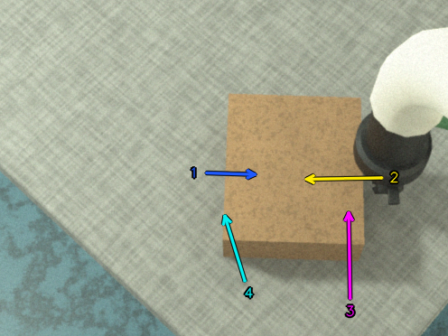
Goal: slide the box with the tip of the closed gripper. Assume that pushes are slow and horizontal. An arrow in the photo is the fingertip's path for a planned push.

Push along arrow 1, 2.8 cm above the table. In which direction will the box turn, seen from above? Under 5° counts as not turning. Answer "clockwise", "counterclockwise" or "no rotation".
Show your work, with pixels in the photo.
The push goes from (206, 172) to (254, 174).
In the photo, it goes mostly right.
The center of mass is at (292, 176).
The push's line passes through the center of mass.
Pushing right, through the center of mass, slides it with almost no turn.
Answer: no rotation
